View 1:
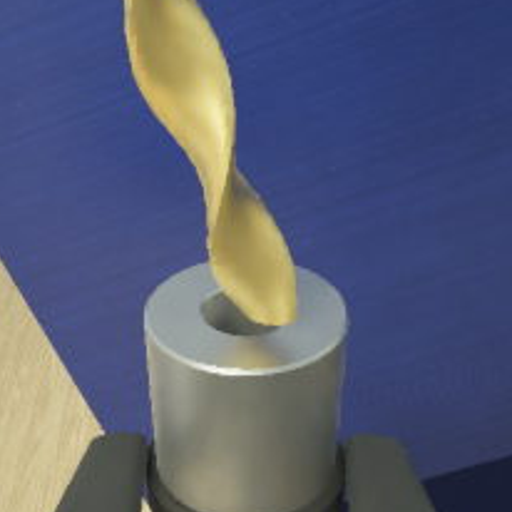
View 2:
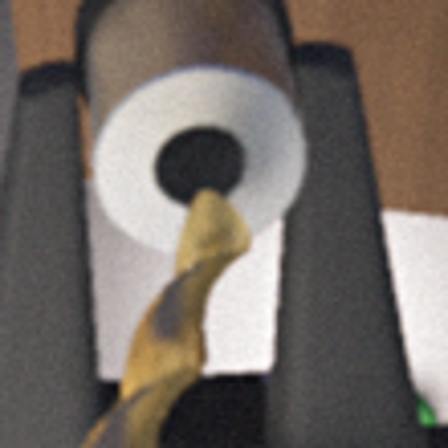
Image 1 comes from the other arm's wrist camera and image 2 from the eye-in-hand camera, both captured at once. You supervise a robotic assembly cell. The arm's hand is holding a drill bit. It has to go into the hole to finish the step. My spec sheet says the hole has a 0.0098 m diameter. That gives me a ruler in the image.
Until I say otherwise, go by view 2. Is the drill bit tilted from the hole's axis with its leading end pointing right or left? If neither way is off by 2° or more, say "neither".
Right
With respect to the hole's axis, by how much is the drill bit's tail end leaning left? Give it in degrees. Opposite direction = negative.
17.8
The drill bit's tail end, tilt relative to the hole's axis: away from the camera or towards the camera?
Towards
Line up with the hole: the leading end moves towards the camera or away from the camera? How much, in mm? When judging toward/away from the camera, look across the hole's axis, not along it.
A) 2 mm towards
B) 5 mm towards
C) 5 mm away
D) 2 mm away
B
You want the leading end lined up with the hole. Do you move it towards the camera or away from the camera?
Towards
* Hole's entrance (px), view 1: (246, 309)
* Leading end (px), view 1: (269, 312)
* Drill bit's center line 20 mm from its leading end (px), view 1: (204, 133)
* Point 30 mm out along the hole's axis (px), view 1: (247, 24)
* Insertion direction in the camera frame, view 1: [-0.01, 0.76, 0.65]
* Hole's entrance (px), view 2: (200, 167)
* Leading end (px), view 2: (224, 218)
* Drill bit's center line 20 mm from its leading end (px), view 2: (178, 329)
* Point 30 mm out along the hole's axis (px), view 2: (226, 348)
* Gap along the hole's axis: 3 mm
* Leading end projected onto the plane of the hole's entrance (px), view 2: (222, 203)
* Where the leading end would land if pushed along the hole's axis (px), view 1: (268, 333)
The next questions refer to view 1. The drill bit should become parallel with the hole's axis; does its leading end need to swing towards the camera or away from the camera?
Away
